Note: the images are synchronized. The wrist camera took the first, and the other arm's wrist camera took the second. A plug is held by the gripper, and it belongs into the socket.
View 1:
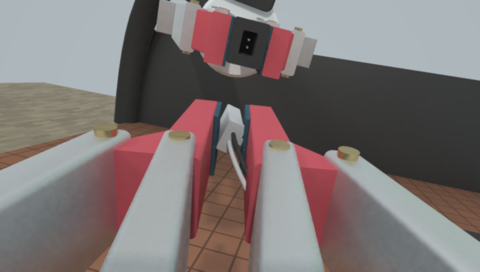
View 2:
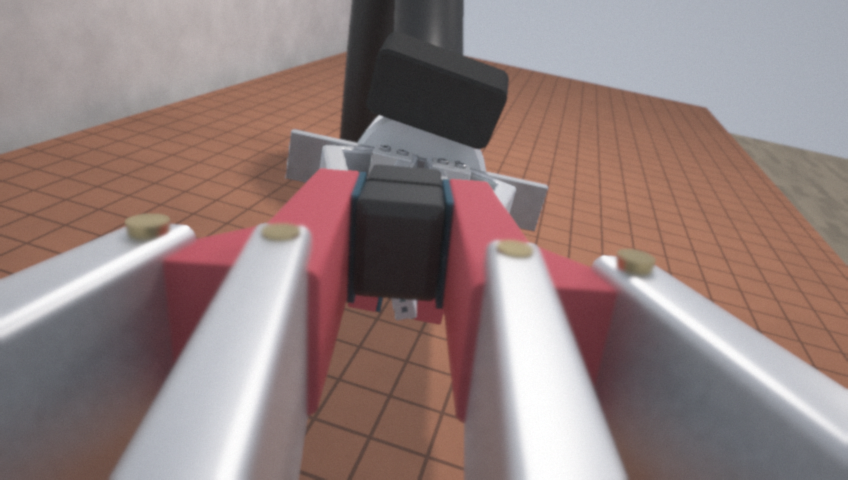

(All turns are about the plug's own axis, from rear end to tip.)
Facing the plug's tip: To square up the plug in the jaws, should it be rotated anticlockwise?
No
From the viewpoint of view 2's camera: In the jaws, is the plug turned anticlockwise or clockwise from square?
Anticlockwise
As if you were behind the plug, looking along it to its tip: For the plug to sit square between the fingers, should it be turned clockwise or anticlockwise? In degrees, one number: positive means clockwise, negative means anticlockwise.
-21
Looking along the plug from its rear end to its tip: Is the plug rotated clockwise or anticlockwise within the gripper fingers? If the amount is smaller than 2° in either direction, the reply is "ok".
Clockwise
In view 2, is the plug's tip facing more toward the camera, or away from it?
Toward
